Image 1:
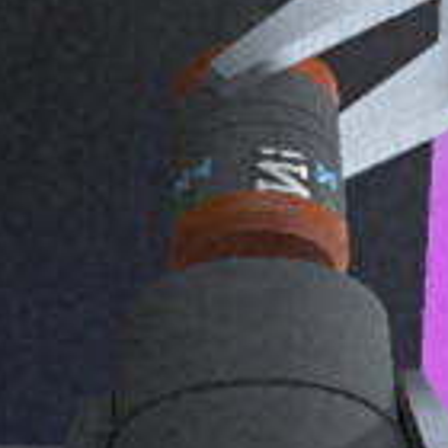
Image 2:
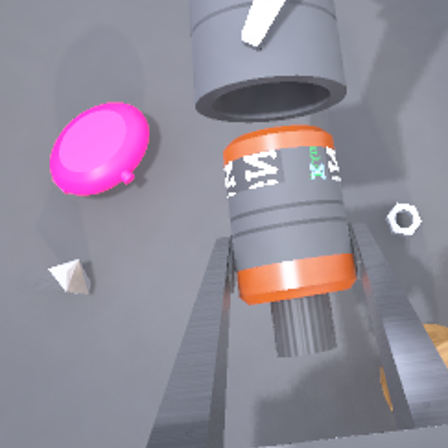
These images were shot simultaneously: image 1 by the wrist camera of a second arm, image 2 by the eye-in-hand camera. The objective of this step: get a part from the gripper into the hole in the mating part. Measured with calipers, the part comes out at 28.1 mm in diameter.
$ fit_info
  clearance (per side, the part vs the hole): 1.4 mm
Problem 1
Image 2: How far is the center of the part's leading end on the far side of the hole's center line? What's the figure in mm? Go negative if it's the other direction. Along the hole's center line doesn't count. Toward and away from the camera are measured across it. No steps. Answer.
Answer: -1

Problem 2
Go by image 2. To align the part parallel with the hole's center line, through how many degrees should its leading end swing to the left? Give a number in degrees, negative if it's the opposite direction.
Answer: -2

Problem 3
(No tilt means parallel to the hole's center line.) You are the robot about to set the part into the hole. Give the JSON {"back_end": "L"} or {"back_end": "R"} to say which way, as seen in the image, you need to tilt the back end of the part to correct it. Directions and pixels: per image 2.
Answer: {"back_end": "L"}

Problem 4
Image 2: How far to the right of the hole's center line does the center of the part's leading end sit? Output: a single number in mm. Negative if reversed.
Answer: 0
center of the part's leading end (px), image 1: (258, 273)
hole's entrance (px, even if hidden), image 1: (255, 332)
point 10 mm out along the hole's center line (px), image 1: (254, 276)
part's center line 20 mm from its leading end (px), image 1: (257, 170)
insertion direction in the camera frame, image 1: [0.03, 0.77, -0.64]
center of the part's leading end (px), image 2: (277, 138)
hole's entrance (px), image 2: (271, 101)
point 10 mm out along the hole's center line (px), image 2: (275, 138)
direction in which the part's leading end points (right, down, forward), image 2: [-0.15, -0.94, 0.31]
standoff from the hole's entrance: 10 mm
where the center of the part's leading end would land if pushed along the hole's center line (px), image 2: (273, 100)
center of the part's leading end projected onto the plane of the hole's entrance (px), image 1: (259, 330)
